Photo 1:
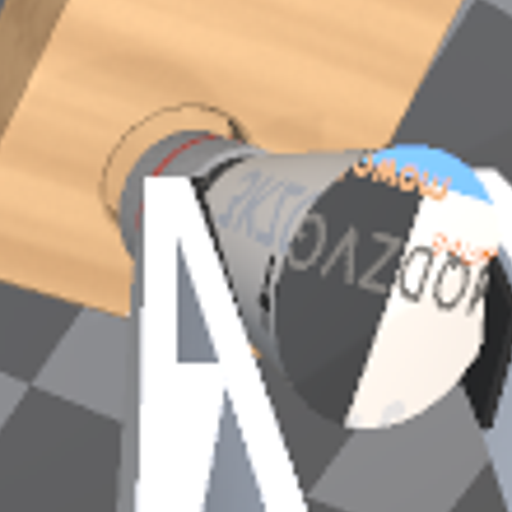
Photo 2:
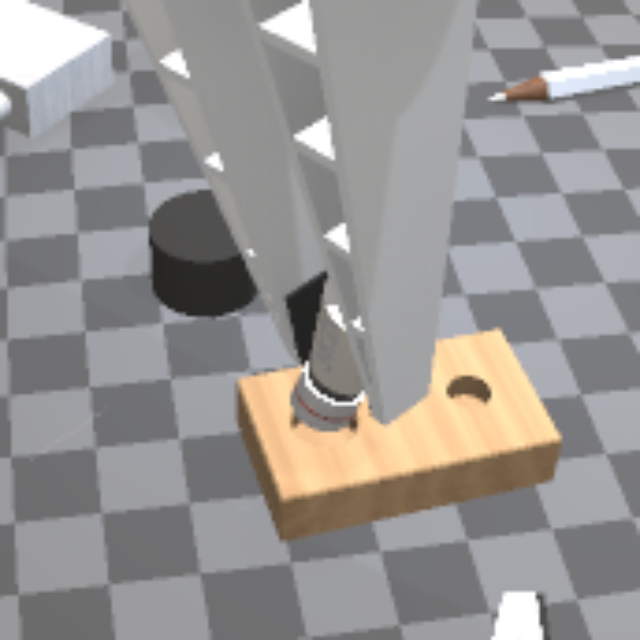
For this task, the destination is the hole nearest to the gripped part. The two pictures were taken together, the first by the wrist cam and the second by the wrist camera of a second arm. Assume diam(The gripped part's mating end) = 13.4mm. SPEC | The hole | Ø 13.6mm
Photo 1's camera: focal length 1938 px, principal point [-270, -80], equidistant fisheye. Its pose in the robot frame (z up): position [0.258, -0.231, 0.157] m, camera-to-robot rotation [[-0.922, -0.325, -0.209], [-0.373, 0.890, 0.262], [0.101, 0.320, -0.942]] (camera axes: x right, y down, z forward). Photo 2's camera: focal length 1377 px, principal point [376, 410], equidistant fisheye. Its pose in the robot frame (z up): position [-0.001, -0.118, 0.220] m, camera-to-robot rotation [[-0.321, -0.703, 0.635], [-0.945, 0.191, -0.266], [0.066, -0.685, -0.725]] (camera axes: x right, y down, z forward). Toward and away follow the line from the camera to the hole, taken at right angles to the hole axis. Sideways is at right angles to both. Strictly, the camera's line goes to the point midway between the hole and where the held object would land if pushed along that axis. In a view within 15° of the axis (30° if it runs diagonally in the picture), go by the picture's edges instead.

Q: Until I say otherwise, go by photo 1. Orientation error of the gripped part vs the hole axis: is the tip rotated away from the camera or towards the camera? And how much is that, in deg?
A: away, 4°
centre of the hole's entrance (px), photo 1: [180, 181]
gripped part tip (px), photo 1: [182, 205]
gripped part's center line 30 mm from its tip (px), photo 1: [393, 289]
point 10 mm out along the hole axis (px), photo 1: [217, 234]
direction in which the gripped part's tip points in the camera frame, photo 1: [-0.31, -0.08, 0.95]
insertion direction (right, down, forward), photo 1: [-0.10, -0.32, 0.94]
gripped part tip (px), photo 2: [319, 407]
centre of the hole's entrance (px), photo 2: [323, 421]
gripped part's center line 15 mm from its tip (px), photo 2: [346, 359]
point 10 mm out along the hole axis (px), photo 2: [325, 387]
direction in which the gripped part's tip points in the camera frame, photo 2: [-0.38, 0.63, 0.68]
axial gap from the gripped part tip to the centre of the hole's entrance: 3.5 mm
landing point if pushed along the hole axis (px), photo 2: [319, 419]
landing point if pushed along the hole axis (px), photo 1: [170, 186]
